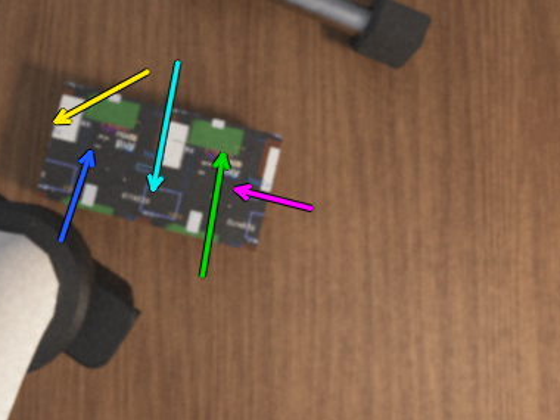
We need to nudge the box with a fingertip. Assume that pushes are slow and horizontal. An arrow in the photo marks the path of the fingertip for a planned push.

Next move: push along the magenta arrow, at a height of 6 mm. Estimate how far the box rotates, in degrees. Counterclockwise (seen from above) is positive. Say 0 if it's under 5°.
0
